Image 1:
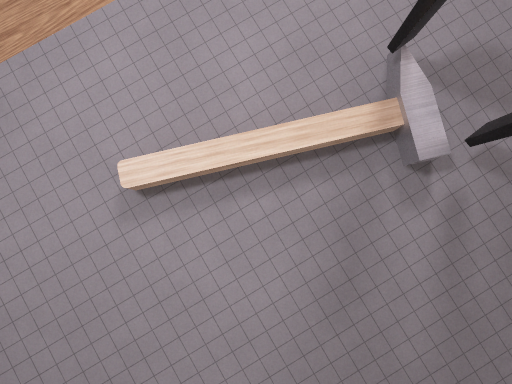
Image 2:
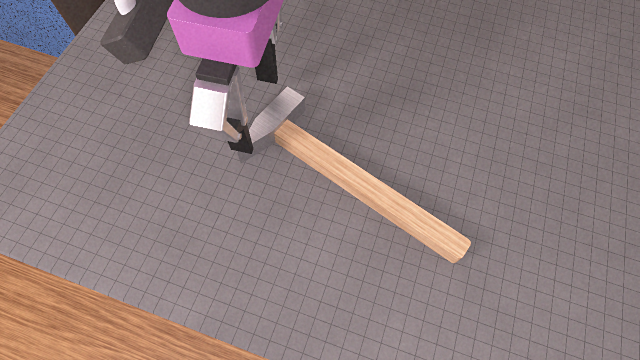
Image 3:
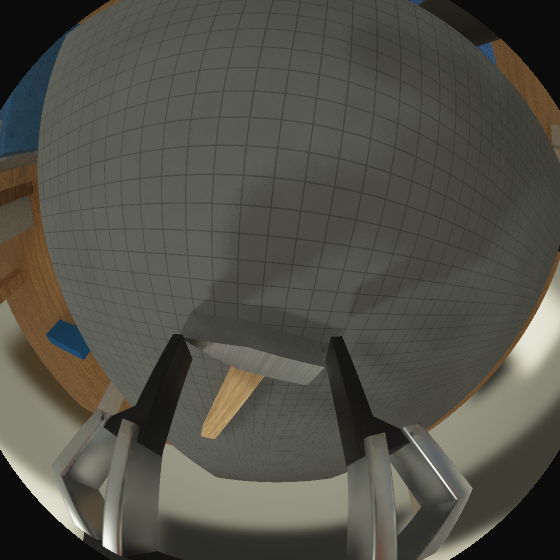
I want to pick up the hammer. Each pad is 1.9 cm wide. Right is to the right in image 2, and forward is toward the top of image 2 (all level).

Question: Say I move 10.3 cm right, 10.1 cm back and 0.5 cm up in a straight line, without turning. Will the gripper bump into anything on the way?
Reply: No
